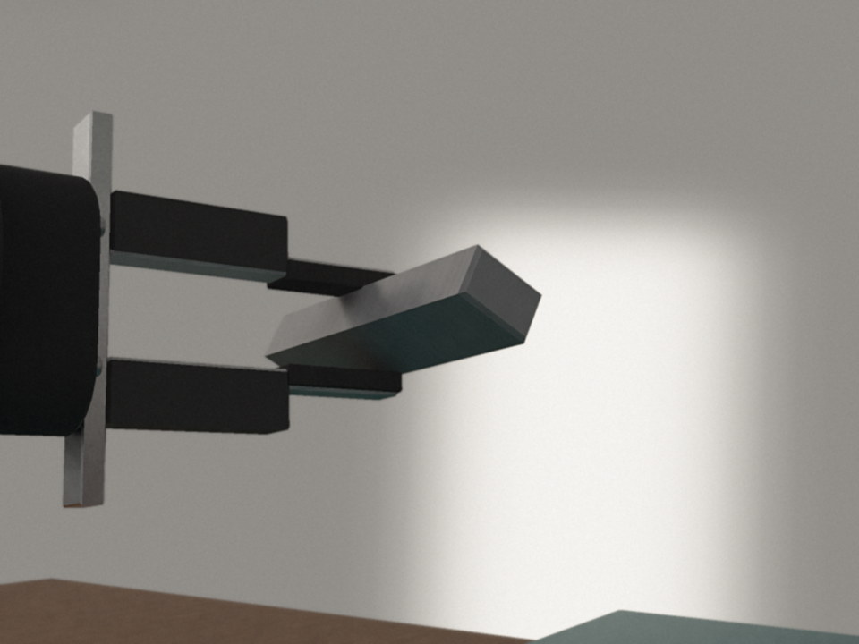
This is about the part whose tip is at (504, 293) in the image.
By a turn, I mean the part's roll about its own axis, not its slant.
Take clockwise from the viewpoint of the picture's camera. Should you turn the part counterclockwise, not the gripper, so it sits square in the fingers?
Yes

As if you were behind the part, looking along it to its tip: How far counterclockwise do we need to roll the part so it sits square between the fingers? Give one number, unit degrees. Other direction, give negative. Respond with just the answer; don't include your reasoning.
-27.5
